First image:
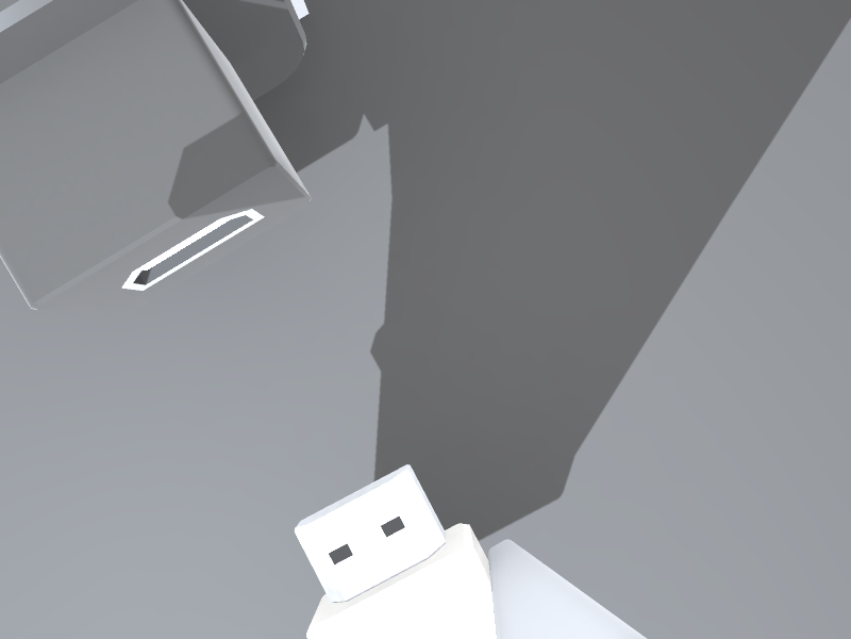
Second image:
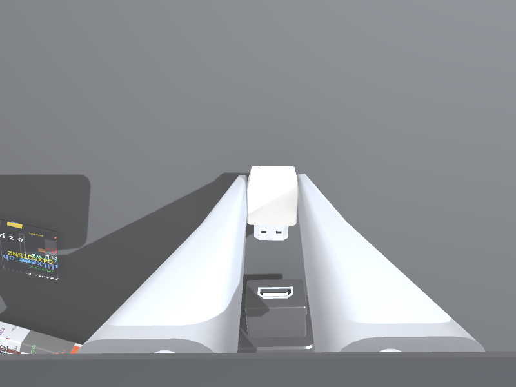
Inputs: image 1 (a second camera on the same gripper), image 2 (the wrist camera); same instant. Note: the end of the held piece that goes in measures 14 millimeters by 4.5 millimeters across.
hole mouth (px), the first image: (190, 249)
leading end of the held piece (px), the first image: (351, 497)
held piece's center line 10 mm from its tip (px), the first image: (394, 580)
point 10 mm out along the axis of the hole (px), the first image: (237, 327)
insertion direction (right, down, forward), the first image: [-0.52, -0.86, 0.02]
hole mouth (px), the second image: (275, 292)
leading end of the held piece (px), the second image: (270, 237)
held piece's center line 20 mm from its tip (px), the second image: (272, 196)
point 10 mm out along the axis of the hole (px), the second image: (274, 276)
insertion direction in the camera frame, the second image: [0.05, 0.87, 0.50]
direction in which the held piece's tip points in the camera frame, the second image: [-0.01, 0.86, 0.52]
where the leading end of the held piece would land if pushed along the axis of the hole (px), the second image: (273, 292)
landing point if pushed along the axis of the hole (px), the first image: (199, 244)
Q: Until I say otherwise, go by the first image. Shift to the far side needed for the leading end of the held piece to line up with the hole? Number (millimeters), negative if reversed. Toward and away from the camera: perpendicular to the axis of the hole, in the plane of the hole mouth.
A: 0.3
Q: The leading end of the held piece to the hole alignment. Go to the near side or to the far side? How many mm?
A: 0.3 mm to the far side
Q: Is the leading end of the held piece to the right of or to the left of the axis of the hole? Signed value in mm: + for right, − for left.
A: 1.1
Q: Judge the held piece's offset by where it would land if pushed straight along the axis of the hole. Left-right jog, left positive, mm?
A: 1.1 mm
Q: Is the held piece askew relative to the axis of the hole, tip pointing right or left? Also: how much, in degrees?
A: 3 degrees right
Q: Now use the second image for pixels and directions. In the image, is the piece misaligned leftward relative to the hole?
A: Yes
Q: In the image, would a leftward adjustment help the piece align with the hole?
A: No
